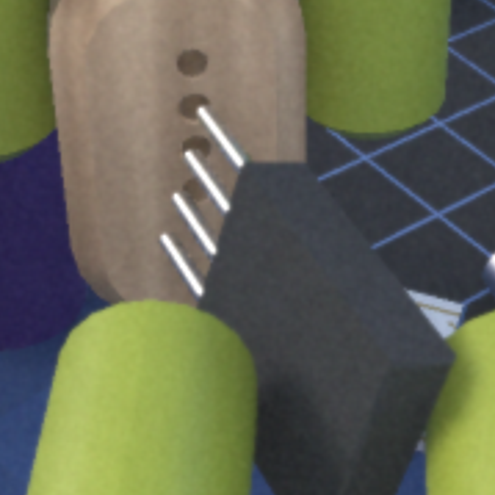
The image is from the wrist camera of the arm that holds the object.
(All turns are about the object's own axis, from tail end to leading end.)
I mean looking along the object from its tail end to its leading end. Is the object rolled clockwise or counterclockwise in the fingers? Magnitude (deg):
clockwise, 19 degrees

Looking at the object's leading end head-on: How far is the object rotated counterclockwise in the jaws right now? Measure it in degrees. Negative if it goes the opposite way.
19

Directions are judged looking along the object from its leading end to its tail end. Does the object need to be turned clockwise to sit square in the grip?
yes

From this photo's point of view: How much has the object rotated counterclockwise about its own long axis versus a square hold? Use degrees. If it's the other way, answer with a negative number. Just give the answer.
-19
